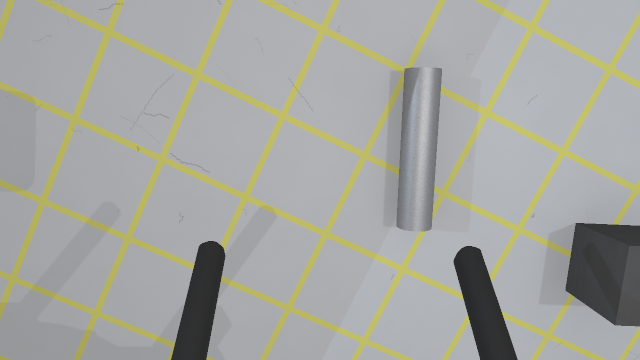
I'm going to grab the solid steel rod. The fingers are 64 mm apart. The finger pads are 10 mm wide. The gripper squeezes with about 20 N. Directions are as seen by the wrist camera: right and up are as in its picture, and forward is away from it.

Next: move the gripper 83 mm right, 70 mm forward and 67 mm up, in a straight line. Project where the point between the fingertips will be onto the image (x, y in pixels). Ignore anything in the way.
[519, 75]

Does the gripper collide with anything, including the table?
No.

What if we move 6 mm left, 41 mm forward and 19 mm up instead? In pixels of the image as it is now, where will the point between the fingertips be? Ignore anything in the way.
[320, 183]

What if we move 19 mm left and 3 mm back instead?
[269, 252]
